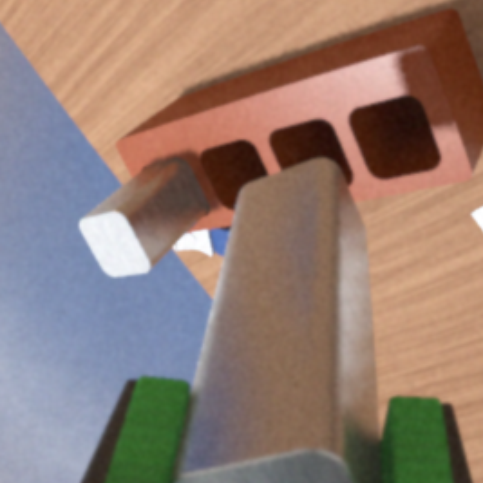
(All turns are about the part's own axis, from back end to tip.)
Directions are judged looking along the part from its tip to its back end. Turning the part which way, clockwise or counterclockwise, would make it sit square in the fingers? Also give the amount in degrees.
Counterclockwise, 26°
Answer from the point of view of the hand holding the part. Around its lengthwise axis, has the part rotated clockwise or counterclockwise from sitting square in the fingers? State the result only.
Counterclockwise
